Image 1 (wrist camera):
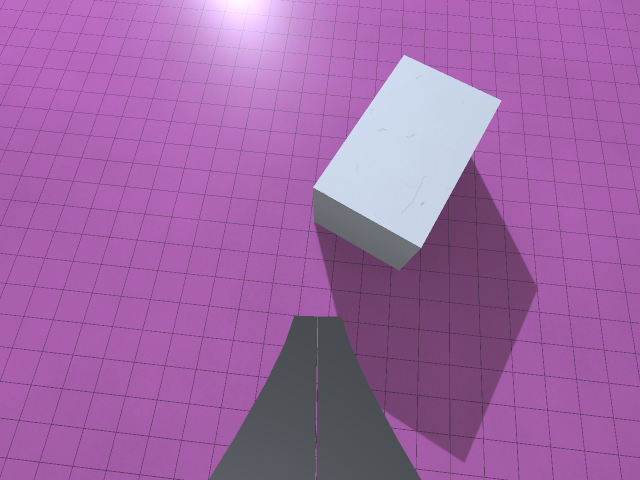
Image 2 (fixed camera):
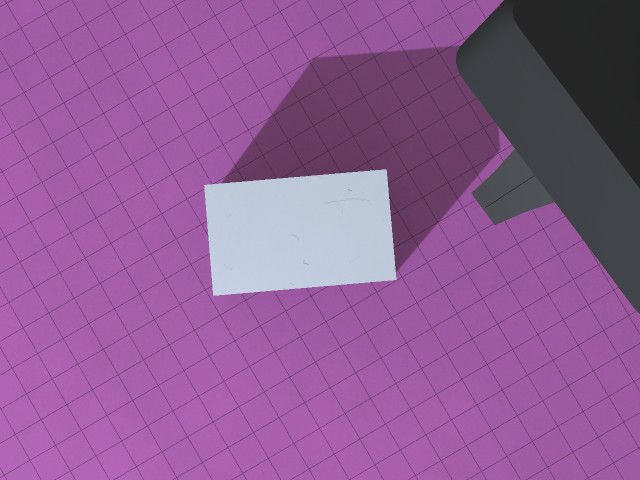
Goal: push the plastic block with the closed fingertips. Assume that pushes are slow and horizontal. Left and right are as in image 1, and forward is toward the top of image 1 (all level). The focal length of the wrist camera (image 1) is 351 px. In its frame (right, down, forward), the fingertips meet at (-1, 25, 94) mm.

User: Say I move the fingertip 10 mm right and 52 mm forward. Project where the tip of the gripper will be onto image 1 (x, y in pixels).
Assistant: (350, 162)

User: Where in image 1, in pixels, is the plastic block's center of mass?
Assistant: (401, 165)

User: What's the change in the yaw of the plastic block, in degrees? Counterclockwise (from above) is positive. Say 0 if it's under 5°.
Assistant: -23
